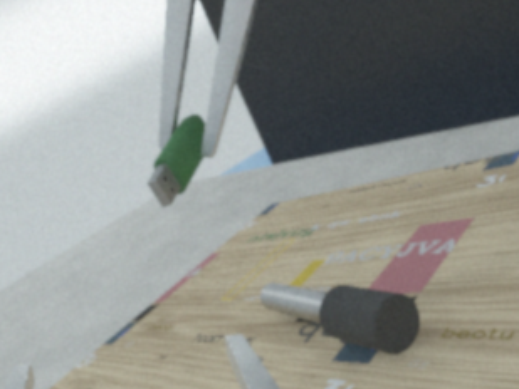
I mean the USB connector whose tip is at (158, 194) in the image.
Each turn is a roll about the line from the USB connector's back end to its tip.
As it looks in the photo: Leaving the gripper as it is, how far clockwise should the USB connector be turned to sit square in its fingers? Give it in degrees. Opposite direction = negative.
31.6

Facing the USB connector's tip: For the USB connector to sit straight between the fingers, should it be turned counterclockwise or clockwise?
Clockwise

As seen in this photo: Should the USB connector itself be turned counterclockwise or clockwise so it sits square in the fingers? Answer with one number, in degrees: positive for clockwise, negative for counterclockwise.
31.6
